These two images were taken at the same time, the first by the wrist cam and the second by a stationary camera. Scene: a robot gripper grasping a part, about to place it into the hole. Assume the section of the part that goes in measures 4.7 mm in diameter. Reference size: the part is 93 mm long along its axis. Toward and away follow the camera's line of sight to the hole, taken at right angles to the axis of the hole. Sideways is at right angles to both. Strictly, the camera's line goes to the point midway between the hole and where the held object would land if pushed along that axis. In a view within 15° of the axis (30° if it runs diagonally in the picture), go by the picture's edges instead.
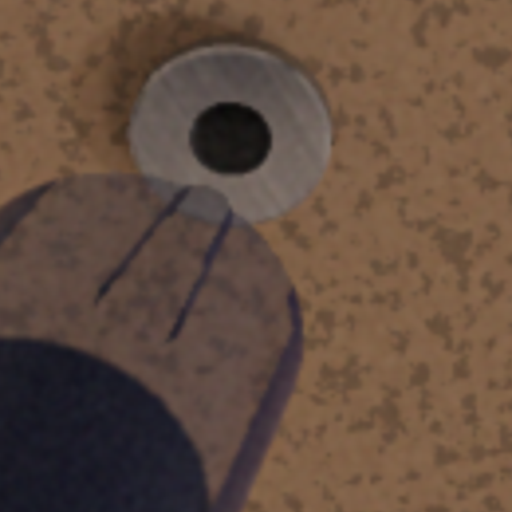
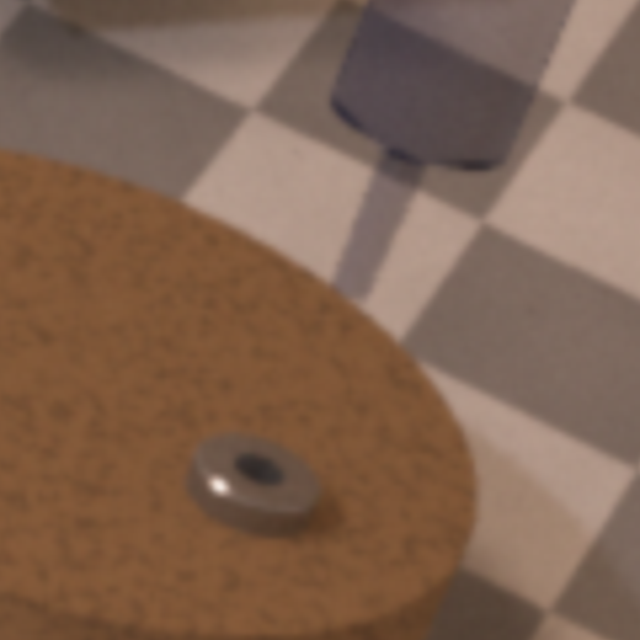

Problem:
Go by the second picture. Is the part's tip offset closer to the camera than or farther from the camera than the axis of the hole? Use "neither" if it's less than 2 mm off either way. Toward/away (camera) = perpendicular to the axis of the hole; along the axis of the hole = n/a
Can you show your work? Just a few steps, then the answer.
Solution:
The second picture: tip at (348, 291), hole at (259, 469)
The first picture: tip at (200, 214), hole at (230, 139)
Let g be the gap along the axis, d the offset away from the second picture's camera, and s the offset to the right in the second picture
s ≈ 1.0 mm
In the second picture it looks 19.8 mm out along the axis: 0.86 g + 0.51 d = 19.8
In the first picture it looks -0.4 mm across the axis (right is positive): -0.75 d - 0.66 s = -0.4
Solving: g = 23.2 mm, d = -0.3 mm
=> neither

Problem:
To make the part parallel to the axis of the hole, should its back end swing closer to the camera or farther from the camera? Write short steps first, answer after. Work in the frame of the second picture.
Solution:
If it were straight, the part would be seen about 61° from end-on
It's seen about 69° from end-on
Its back end leans 69 - 61 = 8° farther from the camera, so its tip points closer to the camera
=> Closer
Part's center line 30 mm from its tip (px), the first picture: (69, 421)
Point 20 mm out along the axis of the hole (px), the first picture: (207, 217)
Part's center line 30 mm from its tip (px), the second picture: (461, 23)
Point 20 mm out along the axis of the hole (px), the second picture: (328, 311)
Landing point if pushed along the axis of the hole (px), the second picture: (268, 475)
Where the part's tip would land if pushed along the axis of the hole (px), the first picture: (229, 123)

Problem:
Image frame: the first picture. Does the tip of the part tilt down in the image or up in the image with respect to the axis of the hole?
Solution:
Up
